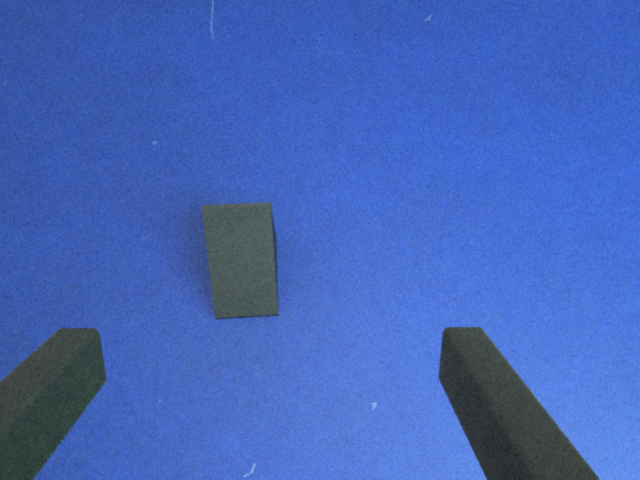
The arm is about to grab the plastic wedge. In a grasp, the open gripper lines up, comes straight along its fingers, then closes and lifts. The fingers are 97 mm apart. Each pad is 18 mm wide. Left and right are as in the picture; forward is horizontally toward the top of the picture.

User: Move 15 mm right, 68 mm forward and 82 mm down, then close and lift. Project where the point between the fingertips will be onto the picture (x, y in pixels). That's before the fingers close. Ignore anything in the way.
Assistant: [319, 246]

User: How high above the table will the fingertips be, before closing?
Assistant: 11 mm

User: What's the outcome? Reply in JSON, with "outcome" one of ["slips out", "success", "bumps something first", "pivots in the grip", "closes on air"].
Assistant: {"outcome": "bumps something first"}

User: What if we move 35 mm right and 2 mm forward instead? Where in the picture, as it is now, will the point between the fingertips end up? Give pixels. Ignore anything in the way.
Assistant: [395, 349]

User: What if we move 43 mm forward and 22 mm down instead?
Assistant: [282, 246]

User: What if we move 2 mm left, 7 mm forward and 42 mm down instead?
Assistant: [277, 351]

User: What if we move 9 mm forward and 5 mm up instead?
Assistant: [273, 319]

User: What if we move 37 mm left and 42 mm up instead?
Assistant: [74, 320]

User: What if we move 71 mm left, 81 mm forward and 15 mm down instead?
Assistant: [101, 147]

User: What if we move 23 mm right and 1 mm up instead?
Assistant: [351, 353]

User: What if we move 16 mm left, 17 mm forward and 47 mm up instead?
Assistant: [183, 232]
